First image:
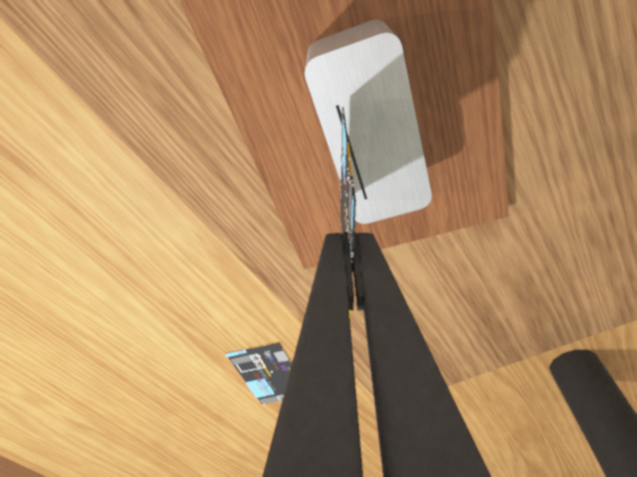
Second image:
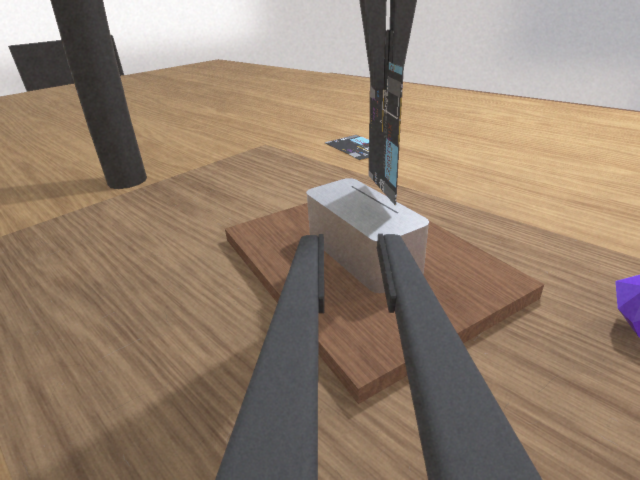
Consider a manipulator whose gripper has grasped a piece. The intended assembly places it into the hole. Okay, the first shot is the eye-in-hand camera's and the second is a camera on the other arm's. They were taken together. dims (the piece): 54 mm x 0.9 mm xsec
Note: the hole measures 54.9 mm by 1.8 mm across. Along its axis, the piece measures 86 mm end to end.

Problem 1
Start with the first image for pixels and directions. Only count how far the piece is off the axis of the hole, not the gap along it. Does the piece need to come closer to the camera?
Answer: No.
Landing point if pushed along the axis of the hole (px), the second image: (381, 197)
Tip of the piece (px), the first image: (341, 160)
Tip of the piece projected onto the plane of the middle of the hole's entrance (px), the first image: (341, 155)
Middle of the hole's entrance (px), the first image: (352, 155)

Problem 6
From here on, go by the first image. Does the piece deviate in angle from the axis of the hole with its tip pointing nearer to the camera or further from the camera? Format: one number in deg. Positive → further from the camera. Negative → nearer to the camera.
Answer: 0.0

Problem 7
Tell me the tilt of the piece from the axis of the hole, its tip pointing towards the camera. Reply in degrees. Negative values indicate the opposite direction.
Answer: 0.0
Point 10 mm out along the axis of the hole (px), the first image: (354, 164)
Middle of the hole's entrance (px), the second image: (373, 198)
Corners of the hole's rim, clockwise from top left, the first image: (335, 106), (339, 105), (367, 198), (364, 199)
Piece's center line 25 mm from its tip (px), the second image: (382, 156)
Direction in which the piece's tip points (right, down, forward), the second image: [0.05, 0.85, 0.52]
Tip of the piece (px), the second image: (381, 189)

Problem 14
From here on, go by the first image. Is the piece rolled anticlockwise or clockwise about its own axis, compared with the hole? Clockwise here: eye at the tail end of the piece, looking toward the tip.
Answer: Clockwise
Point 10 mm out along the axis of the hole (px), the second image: (373, 186)

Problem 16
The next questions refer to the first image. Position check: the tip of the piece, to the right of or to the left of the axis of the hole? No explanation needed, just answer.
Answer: Left

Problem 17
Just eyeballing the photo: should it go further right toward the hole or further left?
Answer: It should go further right.
